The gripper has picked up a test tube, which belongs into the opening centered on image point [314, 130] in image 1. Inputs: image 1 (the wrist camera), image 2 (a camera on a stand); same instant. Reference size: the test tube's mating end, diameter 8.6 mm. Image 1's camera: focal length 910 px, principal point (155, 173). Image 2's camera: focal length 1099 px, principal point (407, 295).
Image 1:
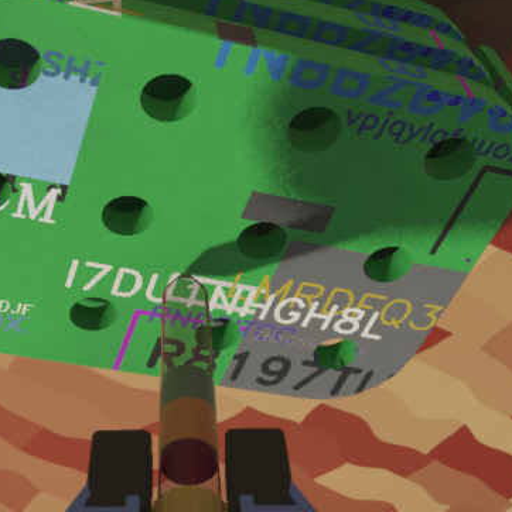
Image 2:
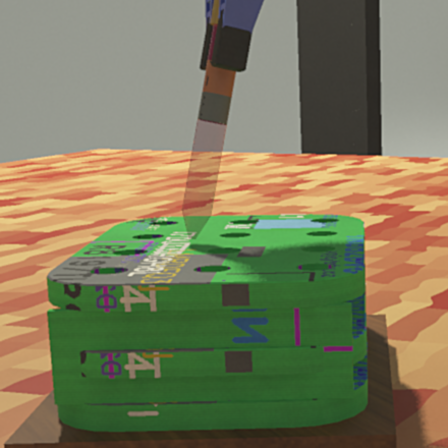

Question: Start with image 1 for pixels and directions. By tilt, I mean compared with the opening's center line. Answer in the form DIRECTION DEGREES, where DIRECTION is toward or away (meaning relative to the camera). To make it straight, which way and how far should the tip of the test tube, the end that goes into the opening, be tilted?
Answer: toward 14

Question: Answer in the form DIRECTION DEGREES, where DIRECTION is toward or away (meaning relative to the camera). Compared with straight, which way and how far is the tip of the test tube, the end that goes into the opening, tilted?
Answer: away 14

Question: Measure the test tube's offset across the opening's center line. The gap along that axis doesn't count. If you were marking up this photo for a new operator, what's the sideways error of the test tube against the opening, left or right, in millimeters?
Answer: Left, 28.5 mm

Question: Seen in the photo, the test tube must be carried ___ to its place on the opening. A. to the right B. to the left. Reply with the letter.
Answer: A

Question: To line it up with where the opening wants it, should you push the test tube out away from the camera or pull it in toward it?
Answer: Pull in

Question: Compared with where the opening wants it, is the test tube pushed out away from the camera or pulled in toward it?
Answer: Pushed out

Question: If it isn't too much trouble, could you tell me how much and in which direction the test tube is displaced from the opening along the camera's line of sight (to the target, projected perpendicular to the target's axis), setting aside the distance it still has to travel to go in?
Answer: 27.0 mm away from the camera
